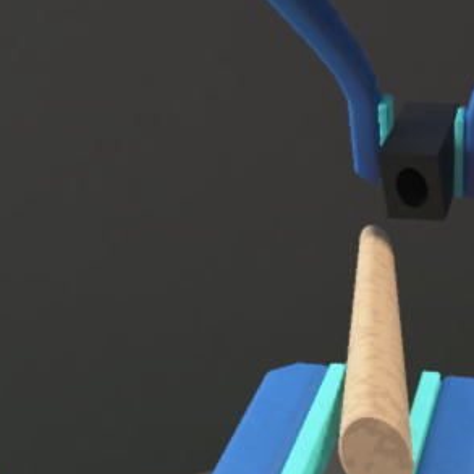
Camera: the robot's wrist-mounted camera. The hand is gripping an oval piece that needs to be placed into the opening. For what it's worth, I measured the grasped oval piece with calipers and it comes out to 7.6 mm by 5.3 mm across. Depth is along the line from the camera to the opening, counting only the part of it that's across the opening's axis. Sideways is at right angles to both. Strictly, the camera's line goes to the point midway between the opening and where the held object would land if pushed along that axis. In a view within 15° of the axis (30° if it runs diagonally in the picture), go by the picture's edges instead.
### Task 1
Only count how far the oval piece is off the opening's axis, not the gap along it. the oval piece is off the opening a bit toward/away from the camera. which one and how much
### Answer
away, 2 mm

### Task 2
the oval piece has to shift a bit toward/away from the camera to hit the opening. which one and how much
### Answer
toward, 2 mm

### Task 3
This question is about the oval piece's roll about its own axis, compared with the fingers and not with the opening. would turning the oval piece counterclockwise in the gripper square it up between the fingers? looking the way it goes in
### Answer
no

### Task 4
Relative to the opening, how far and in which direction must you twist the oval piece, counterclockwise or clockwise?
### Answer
Twist it 14° clockwise.

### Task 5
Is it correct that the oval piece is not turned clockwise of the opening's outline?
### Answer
Yes

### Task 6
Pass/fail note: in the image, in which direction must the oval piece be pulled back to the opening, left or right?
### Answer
Right

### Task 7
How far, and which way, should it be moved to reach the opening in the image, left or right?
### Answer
1 mm right

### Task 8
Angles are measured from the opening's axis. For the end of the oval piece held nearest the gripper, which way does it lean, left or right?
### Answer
right

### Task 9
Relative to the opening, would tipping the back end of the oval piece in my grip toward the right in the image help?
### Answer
No

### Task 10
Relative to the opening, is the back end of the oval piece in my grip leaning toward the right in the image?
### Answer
Yes

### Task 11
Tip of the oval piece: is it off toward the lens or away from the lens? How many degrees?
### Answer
Away from the lens, 26°

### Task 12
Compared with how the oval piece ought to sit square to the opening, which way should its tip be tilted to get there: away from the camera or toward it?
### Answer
Toward it
